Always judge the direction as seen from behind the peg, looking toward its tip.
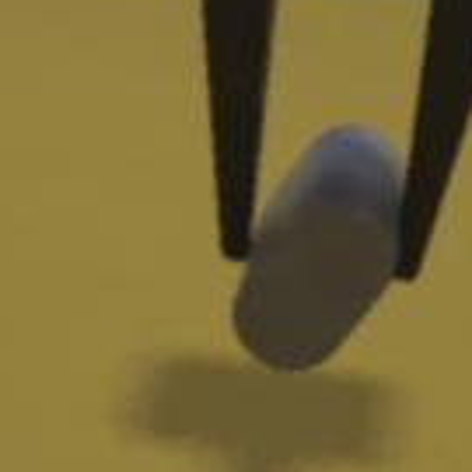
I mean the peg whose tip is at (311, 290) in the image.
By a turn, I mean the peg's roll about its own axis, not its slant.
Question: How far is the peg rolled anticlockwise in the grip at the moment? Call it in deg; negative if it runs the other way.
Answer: 31

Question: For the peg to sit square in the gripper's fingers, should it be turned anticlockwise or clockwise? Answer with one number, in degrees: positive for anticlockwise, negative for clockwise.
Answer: -31
